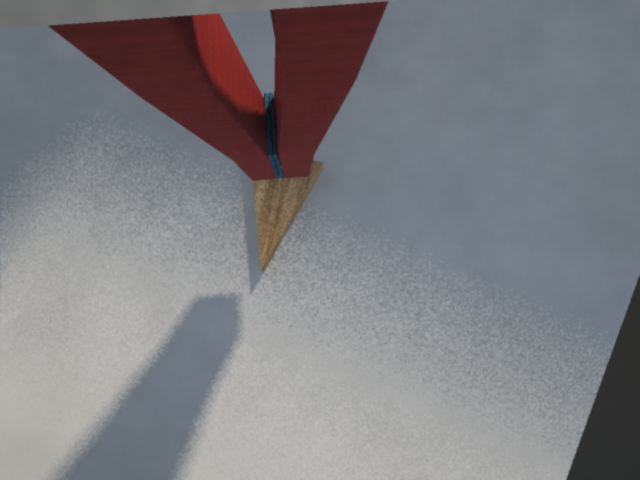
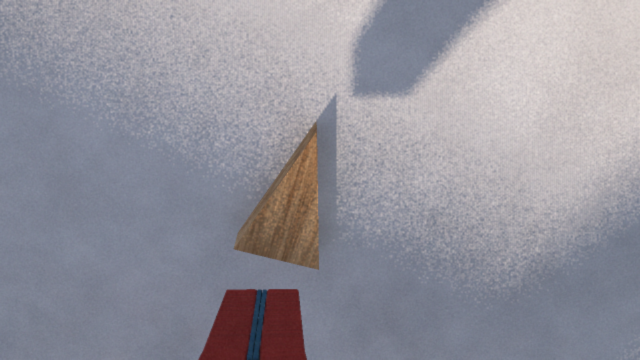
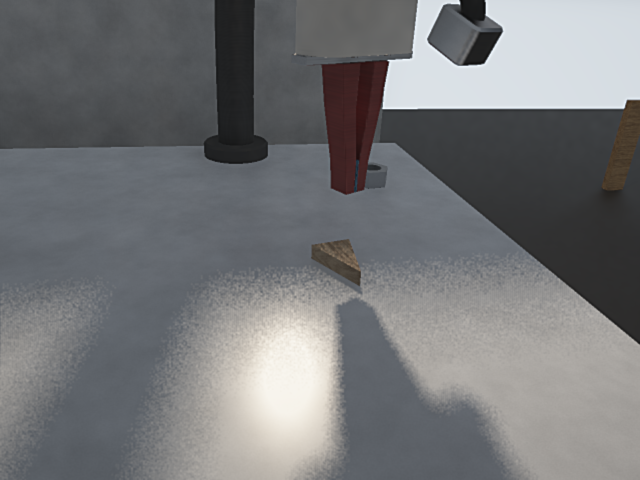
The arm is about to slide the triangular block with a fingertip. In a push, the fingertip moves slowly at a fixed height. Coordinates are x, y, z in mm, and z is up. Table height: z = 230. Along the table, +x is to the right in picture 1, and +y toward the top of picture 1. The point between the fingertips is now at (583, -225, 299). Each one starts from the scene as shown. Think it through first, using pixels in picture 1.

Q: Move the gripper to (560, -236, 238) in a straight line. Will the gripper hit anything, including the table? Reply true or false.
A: Path of the gripper's tip: (278, 152) to (244, 211)
Height above the table: 69 mm to 8 mm
After 61 mm, a finger hits the triangular block at (254, 189).
Answer: true

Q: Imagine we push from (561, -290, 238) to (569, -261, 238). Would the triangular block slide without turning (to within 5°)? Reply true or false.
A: Center of mass: (279, 195)
Path: (243, 319) to (261, 261)
Looking along the push, its line passes 1 mm right of the center of mass.
That leaves almost no lever to turn it.
Answer: true

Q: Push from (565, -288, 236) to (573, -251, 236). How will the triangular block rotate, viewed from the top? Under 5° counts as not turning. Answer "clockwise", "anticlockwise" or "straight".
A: Center of mass: (279, 195)
Path: (252, 315) to (269, 242)
The line of the push goes through the center of mass.
That leaves almost no lever to turn it.
Answer: straight
